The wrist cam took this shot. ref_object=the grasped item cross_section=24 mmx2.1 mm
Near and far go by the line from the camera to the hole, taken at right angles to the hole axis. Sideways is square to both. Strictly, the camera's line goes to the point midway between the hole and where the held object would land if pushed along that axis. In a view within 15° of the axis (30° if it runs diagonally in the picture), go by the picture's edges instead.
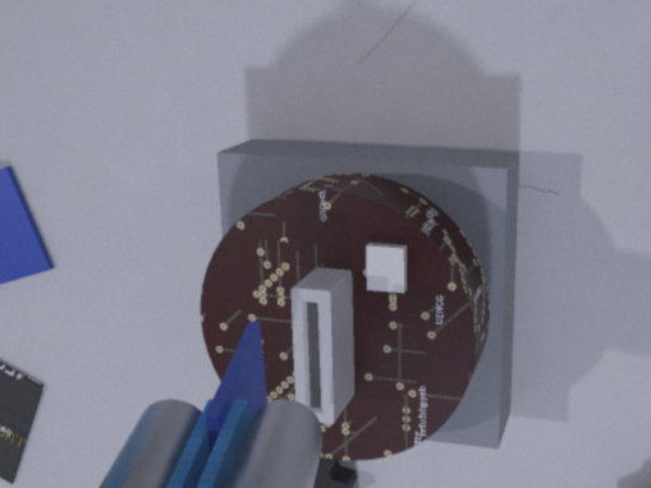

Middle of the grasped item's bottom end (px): (259, 374)
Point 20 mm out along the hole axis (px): (274, 400)
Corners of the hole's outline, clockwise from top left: (305, 302), (316, 303), (320, 410), (309, 408)
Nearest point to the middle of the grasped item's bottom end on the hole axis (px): (286, 386)
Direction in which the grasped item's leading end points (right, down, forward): [0.00, -0.37, 0.93]
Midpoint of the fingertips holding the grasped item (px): (231, 434)
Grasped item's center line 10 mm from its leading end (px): (248, 402)
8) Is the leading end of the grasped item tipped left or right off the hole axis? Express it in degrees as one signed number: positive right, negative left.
-13
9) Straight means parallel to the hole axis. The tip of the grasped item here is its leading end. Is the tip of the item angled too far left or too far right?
Too far left
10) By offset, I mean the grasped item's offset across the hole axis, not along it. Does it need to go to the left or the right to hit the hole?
right
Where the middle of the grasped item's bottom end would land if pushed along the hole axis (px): (287, 347)
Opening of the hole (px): (312, 357)
